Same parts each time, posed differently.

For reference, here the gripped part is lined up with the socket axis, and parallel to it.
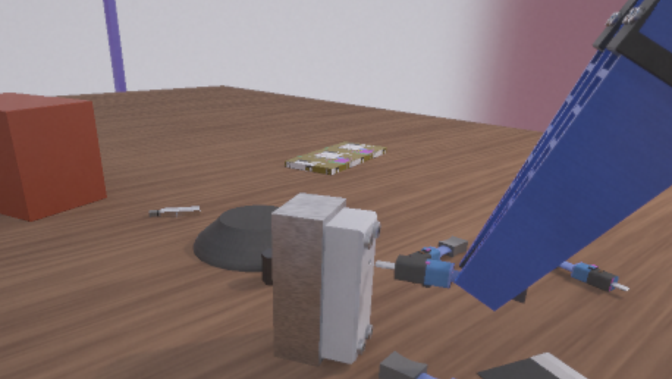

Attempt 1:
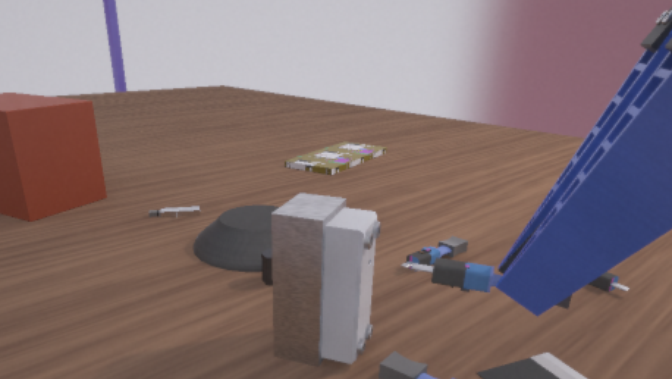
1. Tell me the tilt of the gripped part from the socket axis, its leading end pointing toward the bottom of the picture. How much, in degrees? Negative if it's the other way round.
0
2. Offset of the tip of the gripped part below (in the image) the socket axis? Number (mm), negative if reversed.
-1.1

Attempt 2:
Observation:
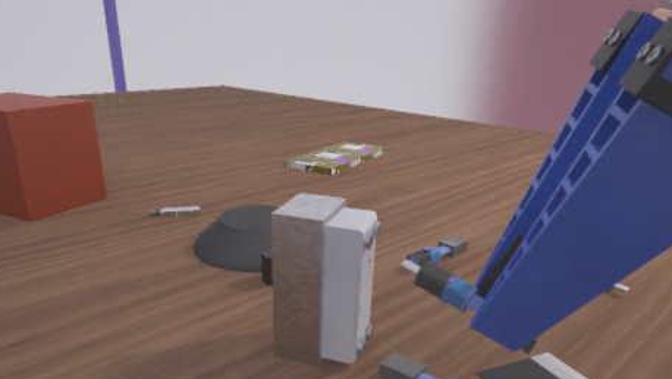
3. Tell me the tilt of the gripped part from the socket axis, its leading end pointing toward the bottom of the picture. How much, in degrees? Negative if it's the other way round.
-20
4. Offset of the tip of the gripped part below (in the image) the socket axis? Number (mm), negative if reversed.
-2.2

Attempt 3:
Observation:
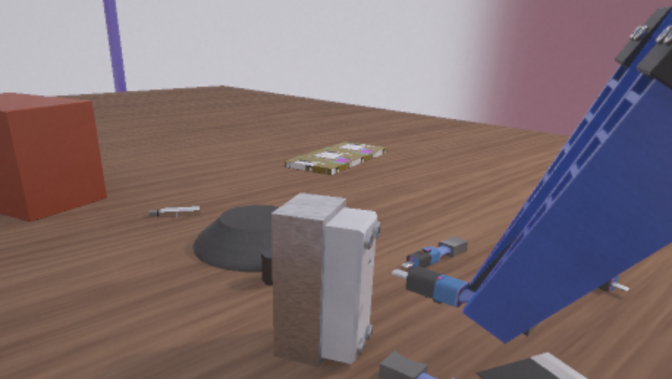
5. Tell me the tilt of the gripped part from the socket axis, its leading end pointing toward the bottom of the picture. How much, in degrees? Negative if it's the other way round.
-9
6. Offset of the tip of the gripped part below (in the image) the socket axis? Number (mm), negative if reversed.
2.0

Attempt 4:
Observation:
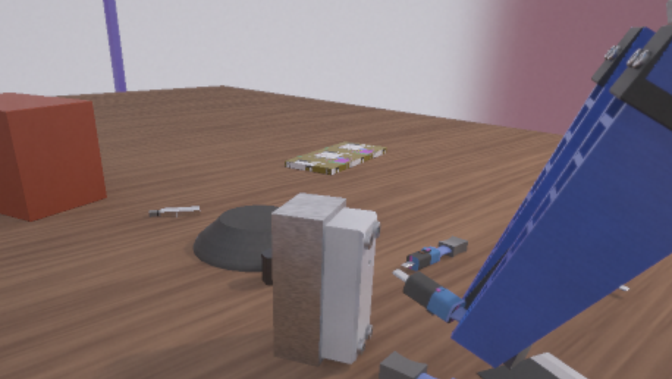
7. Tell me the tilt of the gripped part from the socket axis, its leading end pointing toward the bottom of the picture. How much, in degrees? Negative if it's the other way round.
-22
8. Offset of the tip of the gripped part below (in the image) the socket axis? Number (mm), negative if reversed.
1.8

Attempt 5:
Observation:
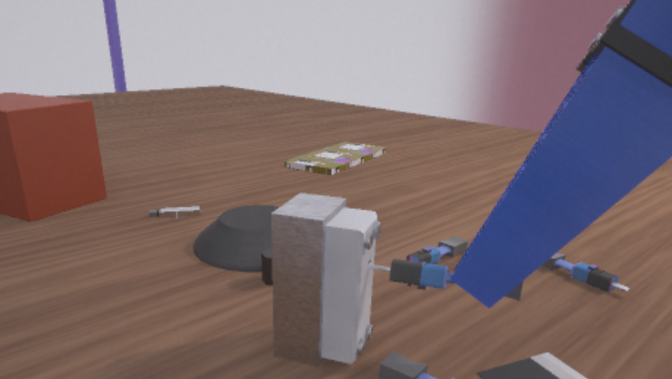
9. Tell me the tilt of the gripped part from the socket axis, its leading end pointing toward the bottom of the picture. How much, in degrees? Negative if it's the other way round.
1
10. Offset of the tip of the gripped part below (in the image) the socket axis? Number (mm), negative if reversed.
1.6
